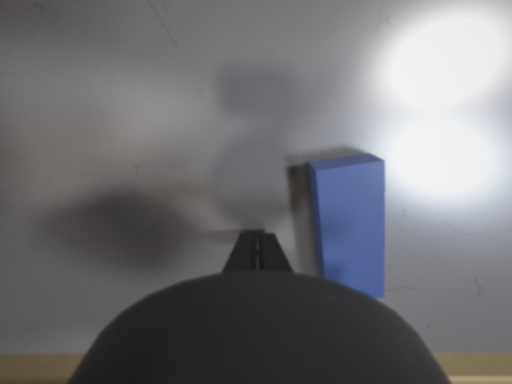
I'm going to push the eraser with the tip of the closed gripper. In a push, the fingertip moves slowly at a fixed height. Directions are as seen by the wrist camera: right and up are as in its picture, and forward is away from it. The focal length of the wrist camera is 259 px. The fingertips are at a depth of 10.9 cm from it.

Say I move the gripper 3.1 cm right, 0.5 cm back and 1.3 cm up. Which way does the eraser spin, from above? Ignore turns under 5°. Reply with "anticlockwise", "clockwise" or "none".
clockwise

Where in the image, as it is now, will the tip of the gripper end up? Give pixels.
(335, 211)

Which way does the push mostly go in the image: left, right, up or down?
right

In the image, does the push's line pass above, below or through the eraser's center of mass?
Above it

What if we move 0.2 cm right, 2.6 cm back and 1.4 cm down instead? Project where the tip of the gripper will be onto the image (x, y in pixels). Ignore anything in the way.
(265, 299)

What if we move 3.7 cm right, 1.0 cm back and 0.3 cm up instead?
(352, 238)

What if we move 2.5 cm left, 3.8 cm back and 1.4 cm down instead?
(166, 319)

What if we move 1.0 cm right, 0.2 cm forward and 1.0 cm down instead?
(279, 264)
